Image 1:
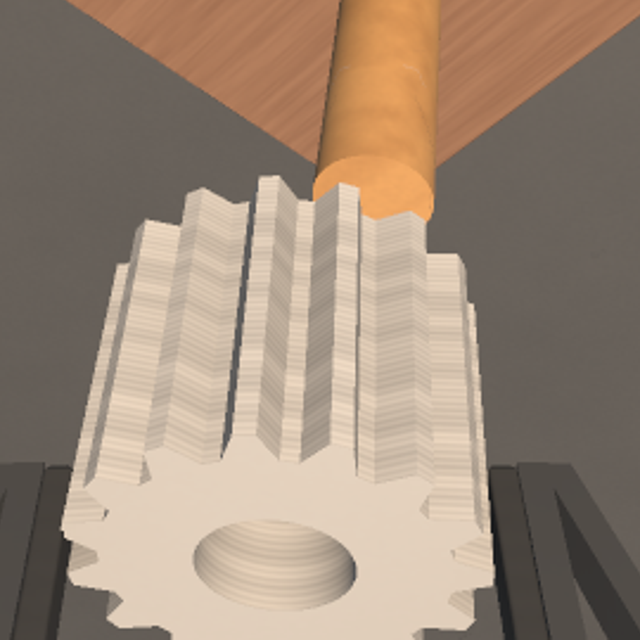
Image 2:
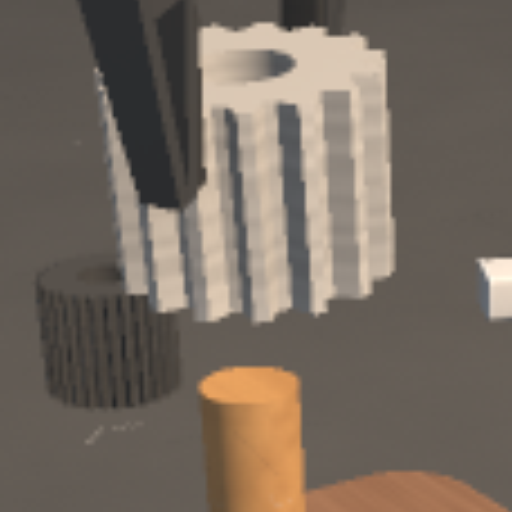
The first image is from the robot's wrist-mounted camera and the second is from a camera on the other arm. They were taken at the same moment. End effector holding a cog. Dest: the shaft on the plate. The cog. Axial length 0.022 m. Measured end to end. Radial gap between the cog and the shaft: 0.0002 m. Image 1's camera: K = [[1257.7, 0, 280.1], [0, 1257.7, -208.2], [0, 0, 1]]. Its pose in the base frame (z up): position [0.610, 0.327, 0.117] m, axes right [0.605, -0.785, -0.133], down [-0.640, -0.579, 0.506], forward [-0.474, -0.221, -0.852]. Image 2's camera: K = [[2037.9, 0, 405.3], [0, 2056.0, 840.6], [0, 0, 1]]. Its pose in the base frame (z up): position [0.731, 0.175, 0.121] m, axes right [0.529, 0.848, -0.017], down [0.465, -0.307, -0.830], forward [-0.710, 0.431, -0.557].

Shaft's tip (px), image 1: [372, 199]
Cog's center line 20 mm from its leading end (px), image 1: [276, 543]
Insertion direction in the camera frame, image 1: [0.13, -0.51, 0.85]
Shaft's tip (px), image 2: [248, 384]

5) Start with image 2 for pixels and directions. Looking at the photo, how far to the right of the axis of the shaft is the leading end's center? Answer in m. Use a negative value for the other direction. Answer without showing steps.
0.0018

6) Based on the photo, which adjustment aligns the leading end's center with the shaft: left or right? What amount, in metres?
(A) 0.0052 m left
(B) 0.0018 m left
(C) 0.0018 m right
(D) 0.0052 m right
B
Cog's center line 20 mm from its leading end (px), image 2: [242, 81]
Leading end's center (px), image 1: [293, 302]
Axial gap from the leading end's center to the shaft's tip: 0.0113 m
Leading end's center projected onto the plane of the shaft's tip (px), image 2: [263, 365]

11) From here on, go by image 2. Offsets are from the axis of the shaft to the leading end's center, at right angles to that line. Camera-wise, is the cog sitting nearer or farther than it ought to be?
farther

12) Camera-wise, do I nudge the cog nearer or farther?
nearer
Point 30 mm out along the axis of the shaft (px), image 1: [343, 528]
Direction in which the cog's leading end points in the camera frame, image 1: [0.07, -0.51, 0.86]
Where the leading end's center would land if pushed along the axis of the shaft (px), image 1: [308, 198]
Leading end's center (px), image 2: [257, 266]
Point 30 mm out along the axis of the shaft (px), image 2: [231, 105]

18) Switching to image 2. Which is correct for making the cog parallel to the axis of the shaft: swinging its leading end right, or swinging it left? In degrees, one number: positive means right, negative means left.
-1

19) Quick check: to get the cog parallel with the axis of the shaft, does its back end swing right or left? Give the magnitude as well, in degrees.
Right, 1 degree
